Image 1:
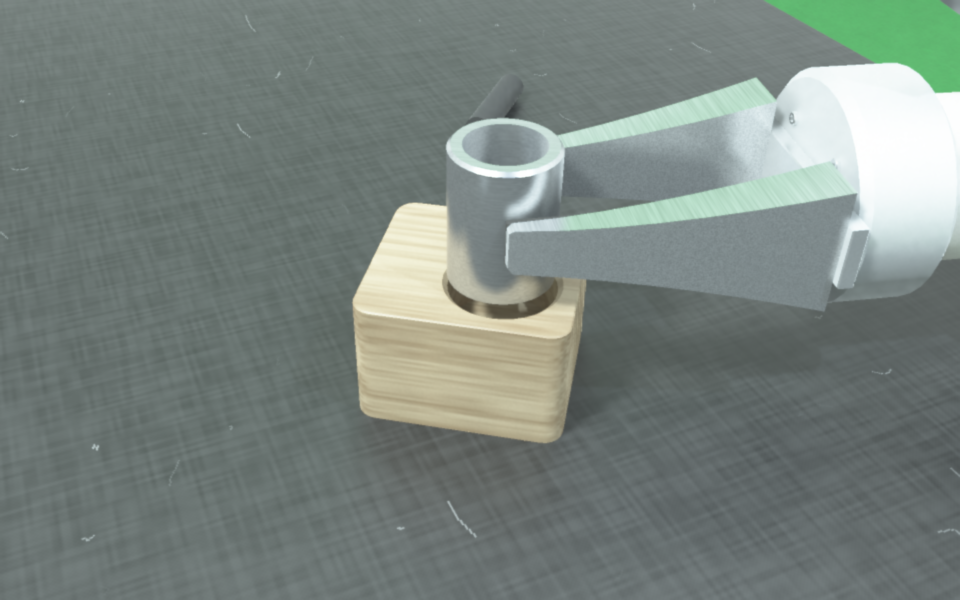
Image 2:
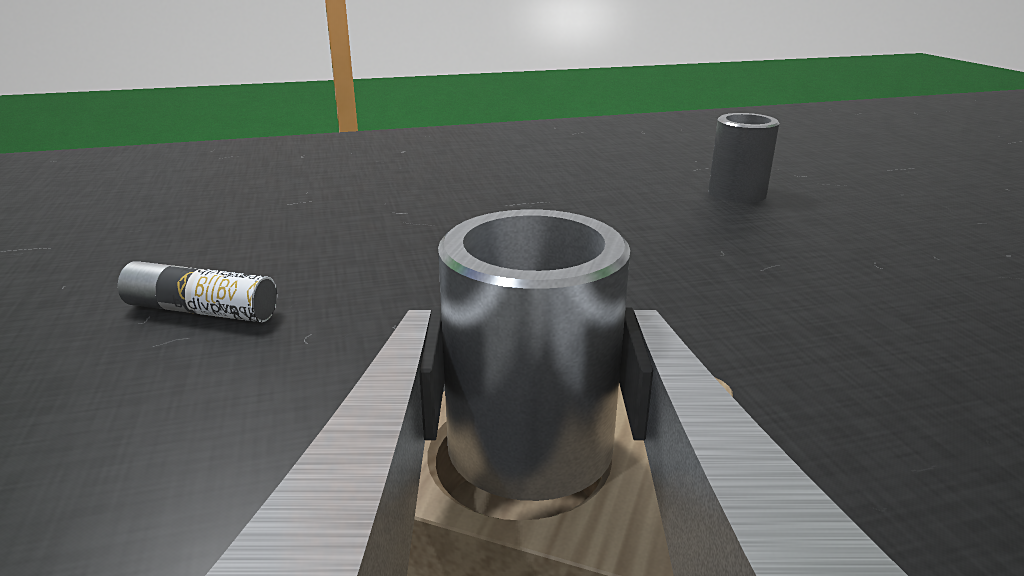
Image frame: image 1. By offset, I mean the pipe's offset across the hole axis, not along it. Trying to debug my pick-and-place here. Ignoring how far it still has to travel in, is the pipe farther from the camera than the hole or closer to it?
Farther
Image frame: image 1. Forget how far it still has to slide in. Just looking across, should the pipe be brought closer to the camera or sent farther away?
closer
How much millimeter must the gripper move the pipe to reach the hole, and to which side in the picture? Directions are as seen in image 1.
0.8 mm to the right
